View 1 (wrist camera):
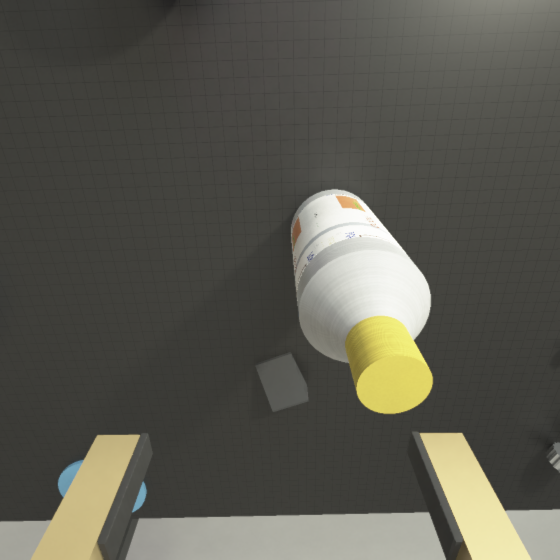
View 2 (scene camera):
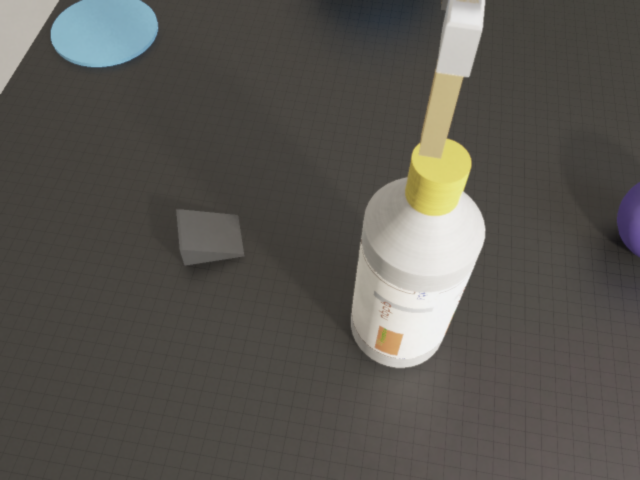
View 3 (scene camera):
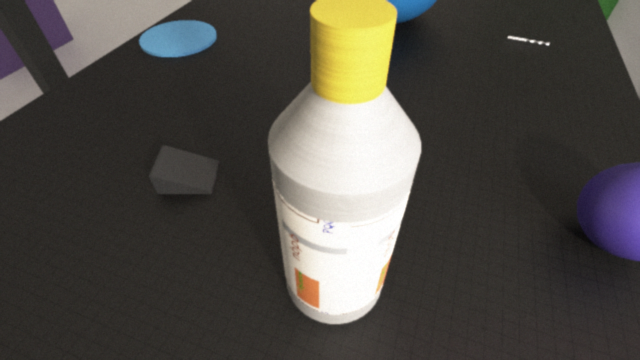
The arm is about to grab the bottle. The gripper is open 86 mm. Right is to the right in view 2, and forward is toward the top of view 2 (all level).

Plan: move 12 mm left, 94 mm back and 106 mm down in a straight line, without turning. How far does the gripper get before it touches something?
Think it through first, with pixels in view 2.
Path of the gripper's tip: [441, 67] to [403, 335]
Height above the table: 197 mm to 92 mm
After 88 mm, a finger hits the bottle at [434, 178].
Answer: About 88 mm
